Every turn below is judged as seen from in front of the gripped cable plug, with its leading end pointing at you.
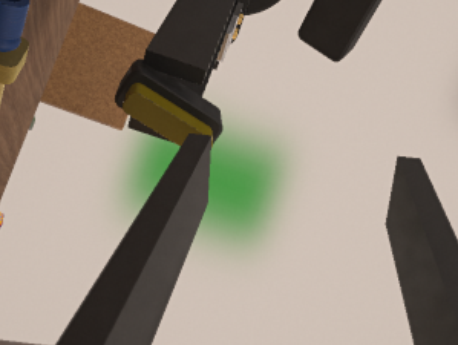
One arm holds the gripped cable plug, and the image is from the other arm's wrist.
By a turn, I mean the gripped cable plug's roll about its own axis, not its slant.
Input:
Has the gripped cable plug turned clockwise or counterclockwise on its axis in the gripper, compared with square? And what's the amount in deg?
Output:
clockwise, 19°
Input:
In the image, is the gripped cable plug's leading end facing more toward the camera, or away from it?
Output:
toward
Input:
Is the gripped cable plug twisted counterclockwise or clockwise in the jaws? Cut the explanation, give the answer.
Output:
clockwise
